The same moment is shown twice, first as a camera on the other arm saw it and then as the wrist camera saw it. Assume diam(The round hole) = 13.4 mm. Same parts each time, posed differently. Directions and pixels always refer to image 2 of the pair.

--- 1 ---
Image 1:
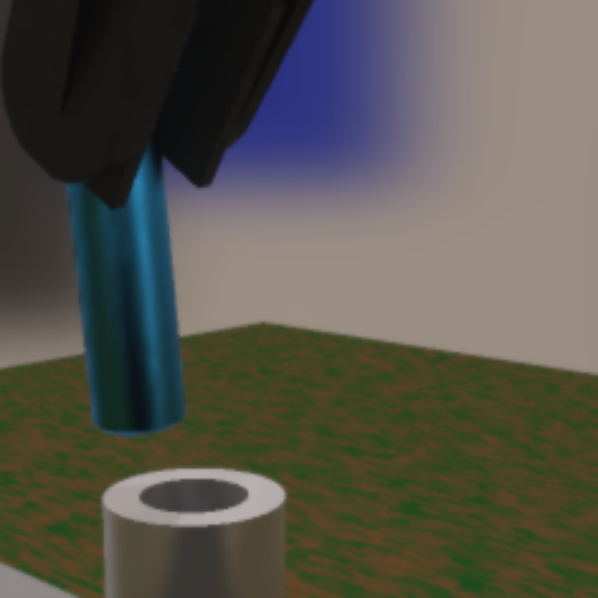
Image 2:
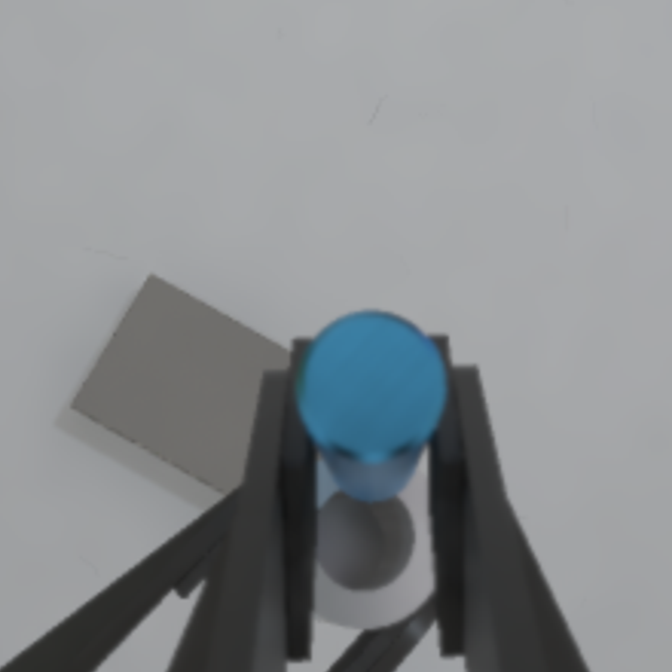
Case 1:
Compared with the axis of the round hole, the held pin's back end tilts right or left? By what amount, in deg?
6 deg left

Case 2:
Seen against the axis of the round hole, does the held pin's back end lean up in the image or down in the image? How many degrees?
1 deg down

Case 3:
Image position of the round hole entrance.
[364, 536]

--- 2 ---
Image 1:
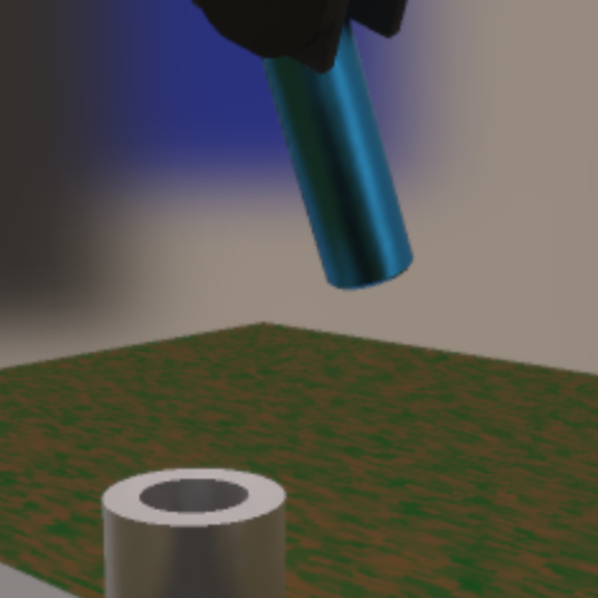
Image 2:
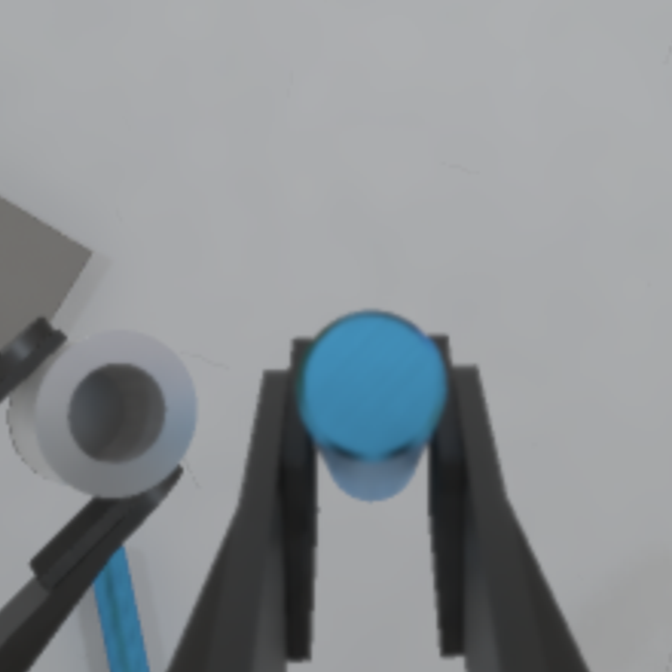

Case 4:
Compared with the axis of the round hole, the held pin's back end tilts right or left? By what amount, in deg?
18 deg left

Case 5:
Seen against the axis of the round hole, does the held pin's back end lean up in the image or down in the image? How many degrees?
5 deg up

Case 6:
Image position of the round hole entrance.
[117, 412]

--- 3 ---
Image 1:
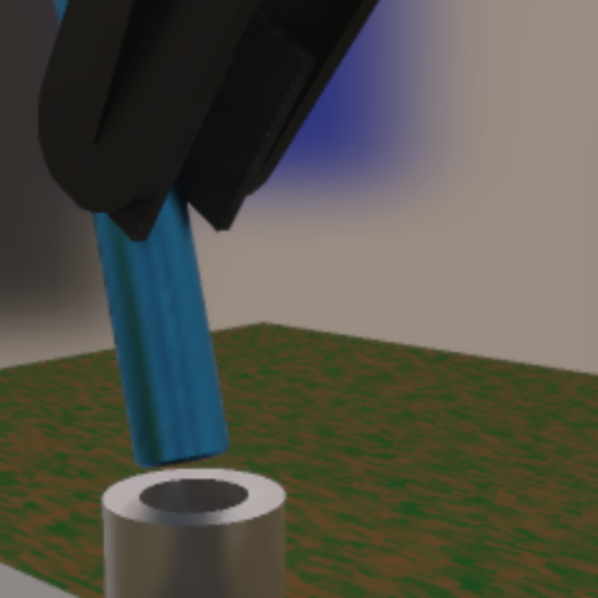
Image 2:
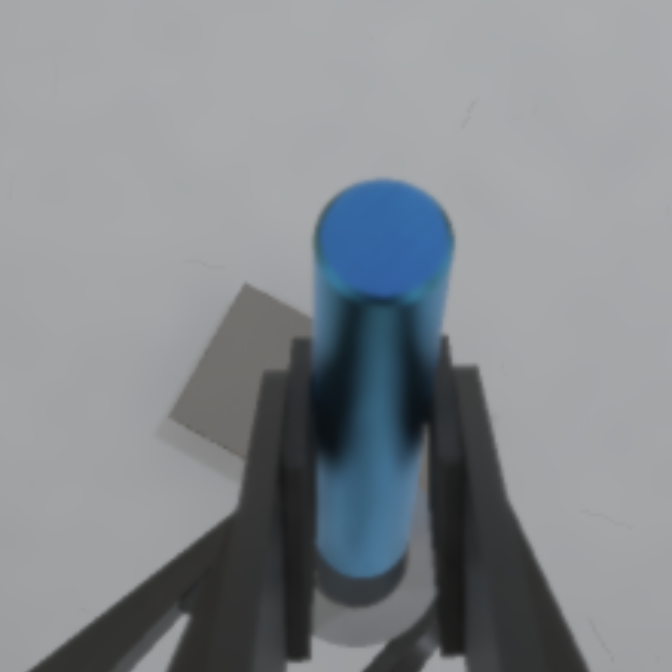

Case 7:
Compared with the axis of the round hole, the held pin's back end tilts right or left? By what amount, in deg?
2 deg right

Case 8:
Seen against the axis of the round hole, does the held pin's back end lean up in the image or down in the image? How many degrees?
15 deg up

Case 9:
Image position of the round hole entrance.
[356, 551]
